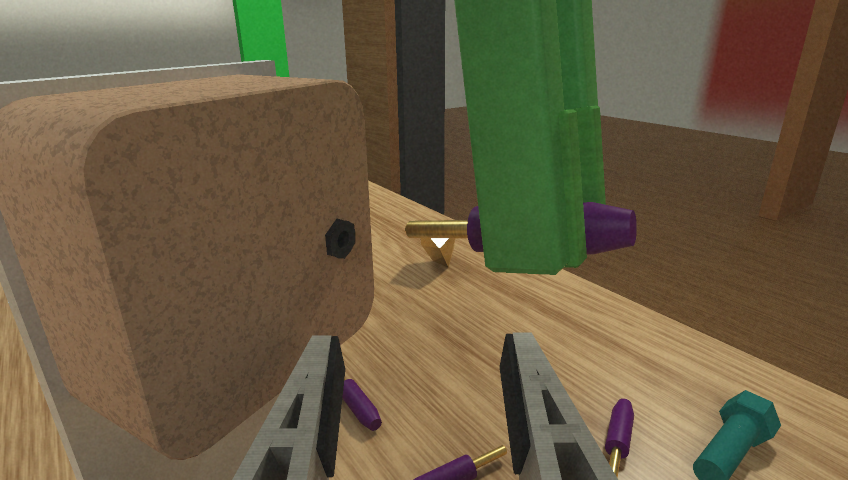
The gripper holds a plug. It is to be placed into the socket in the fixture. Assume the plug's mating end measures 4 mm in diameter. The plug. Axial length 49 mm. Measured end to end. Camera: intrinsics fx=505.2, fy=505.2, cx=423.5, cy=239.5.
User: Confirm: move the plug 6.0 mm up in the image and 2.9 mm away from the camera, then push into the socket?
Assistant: No. That move goes the wrong way. Tilt the plug's tail end 10° down in the image and 6° away from the camera, pivoting on its tip. Move the plug 6.0 mm down in the image and 2.9 mm away from the camera. Then slide it straight in.

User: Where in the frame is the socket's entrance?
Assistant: (343, 239)

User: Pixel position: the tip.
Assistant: (408, 229)

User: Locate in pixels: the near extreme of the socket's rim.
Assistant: (337, 238)

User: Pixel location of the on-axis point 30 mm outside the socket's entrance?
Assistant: (446, 265)

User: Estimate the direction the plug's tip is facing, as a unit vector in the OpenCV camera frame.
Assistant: [-0.83, -0.01, 0.55]

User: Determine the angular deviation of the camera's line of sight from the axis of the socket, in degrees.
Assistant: 53°

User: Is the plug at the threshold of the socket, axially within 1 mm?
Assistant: no

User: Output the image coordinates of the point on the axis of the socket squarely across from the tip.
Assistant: (408, 255)

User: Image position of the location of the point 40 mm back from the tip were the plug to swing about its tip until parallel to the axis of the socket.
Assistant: (582, 267)

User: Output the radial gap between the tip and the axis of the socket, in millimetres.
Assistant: 6.7 mm
